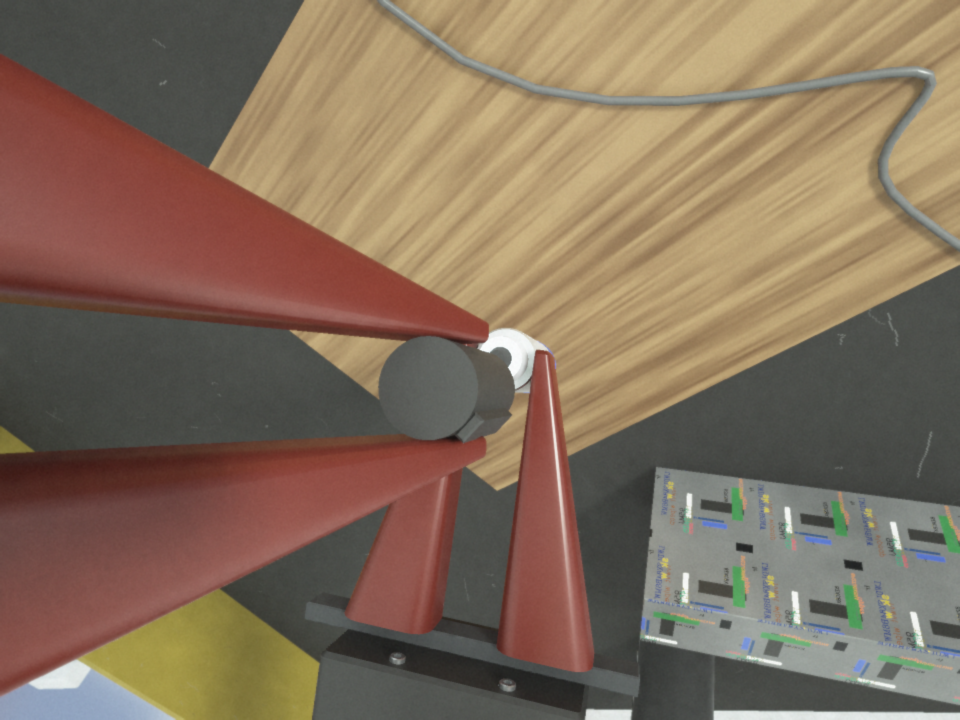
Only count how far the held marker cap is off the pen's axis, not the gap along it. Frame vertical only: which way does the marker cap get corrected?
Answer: Toward the top
